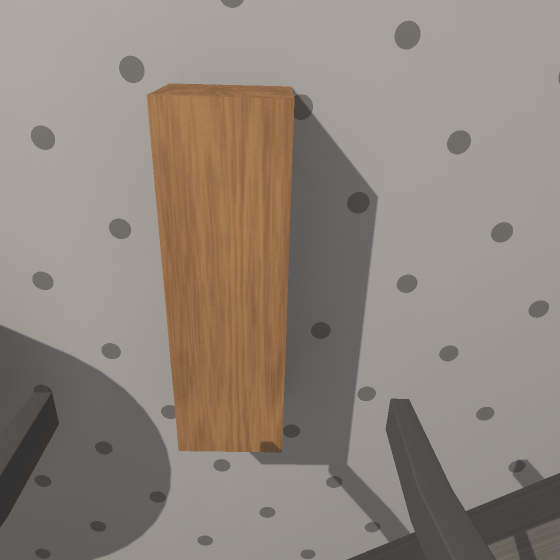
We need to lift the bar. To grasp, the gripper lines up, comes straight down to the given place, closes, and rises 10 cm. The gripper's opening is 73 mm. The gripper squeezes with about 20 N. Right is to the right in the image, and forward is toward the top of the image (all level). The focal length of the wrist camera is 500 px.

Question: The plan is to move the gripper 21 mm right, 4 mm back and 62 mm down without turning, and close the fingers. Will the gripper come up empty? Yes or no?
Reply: Yes
